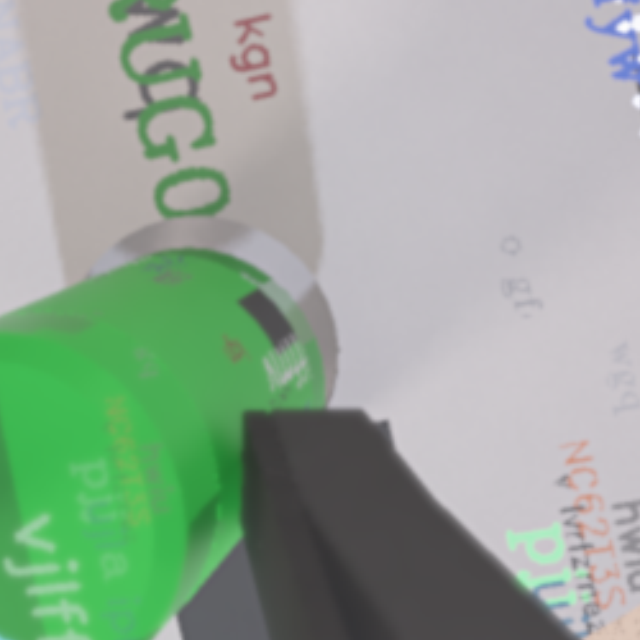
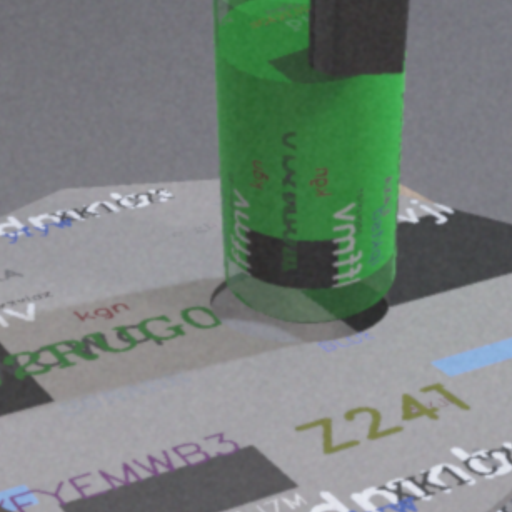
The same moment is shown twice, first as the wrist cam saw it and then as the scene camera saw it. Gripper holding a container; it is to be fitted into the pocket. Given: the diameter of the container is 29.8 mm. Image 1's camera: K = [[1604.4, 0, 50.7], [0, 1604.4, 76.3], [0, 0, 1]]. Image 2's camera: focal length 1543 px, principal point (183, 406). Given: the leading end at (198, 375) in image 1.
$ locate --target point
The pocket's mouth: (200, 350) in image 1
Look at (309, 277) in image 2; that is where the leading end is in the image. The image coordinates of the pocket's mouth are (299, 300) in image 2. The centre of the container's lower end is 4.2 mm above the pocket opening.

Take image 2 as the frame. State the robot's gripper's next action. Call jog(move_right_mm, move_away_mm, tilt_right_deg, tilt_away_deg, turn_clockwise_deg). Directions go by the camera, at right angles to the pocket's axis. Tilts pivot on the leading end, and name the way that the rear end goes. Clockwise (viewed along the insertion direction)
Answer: jog(-1.6, -0.7, 1, 12, 0)

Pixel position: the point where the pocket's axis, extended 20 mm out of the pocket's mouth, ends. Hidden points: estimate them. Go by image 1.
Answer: (185, 401)

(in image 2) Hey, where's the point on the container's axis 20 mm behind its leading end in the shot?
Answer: (309, 181)

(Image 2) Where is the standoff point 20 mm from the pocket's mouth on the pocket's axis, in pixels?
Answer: (300, 195)

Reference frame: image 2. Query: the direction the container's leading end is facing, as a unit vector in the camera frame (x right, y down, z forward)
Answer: [0.05, 0.74, 0.67]

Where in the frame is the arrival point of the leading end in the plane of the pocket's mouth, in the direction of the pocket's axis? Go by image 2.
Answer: (308, 299)

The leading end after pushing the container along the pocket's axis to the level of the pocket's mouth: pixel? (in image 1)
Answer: (201, 365)

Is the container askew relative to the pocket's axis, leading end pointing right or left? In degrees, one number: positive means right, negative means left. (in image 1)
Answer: +12

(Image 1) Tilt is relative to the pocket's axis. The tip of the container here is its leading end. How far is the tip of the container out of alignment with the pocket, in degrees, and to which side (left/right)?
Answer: 12 degrees, right
